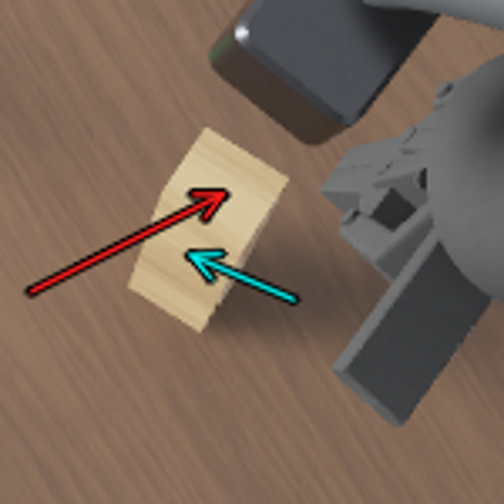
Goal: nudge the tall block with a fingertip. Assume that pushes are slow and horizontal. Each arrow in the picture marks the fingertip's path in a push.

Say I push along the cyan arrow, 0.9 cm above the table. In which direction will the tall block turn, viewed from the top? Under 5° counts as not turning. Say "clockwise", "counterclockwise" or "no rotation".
counterclockwise
